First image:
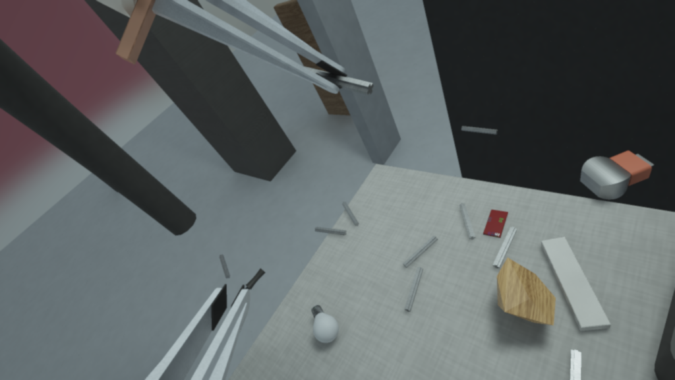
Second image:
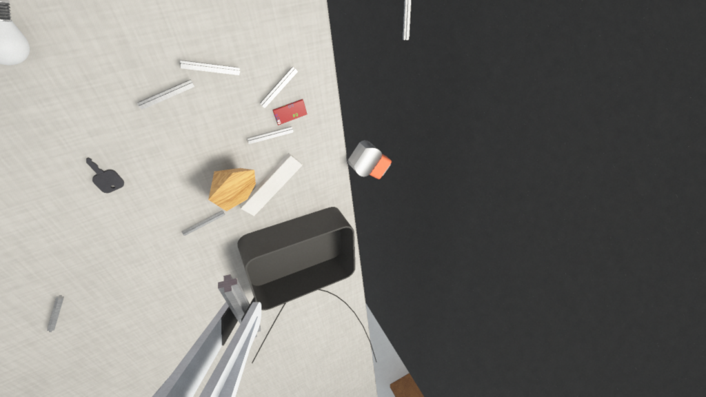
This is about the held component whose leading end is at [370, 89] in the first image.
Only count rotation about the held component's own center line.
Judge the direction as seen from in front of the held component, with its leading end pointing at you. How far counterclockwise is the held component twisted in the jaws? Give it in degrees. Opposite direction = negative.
-17.2
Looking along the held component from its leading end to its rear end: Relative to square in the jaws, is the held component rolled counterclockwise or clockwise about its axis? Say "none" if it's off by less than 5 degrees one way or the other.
Clockwise
